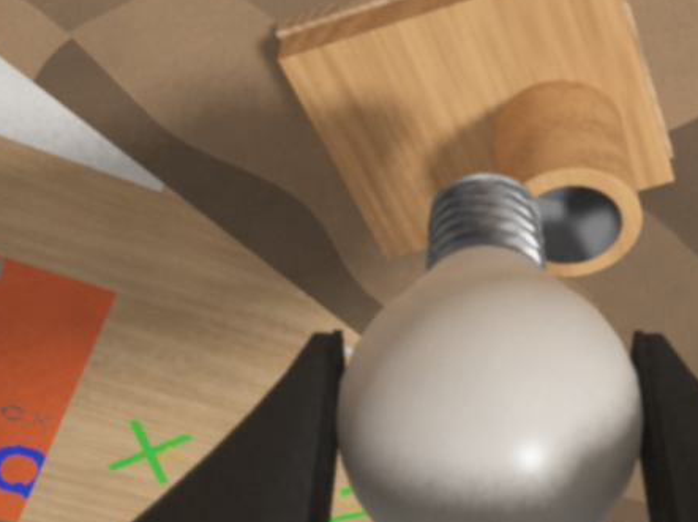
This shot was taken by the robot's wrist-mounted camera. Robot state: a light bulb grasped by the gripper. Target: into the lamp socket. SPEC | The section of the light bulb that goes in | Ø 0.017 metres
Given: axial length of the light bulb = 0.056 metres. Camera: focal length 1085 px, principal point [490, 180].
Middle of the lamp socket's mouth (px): [570, 226]
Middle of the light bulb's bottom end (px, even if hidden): [484, 214]
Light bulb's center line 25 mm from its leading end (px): [487, 336]
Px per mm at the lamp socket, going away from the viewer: 4.5
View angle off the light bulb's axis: 39°
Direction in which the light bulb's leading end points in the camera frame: [-0.02, -0.61, 0.79]
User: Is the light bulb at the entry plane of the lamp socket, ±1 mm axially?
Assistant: No
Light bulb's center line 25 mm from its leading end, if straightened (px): [489, 338]
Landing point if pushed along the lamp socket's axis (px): [482, 157]
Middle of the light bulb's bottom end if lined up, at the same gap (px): [578, 283]
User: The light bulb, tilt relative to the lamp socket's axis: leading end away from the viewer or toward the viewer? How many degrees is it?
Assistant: Away, 1°
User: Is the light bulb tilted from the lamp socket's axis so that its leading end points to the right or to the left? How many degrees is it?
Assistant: 0°
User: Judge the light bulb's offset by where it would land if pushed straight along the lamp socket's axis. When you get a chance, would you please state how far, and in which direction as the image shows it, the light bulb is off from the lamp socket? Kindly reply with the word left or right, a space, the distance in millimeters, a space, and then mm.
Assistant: left 13.3 mm
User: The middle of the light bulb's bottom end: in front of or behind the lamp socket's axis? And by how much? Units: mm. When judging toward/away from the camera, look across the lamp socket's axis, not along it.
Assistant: In front, 15.9 mm
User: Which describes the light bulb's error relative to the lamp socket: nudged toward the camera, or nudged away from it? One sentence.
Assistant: It's nudged toward the camera.
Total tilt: 1°
